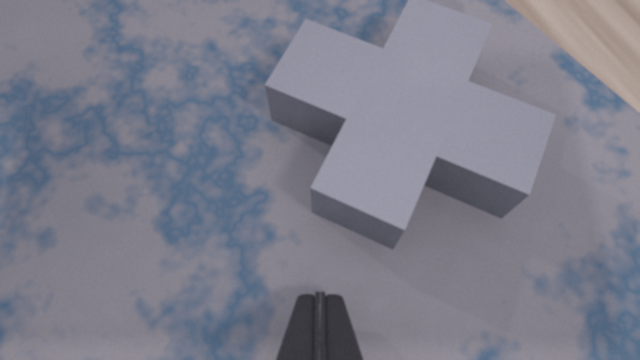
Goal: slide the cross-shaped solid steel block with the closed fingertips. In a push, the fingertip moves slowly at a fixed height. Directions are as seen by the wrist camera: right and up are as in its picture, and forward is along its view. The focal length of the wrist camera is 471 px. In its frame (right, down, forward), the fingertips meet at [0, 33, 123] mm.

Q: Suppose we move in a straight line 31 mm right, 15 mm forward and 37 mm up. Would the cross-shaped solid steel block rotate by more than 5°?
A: Yes
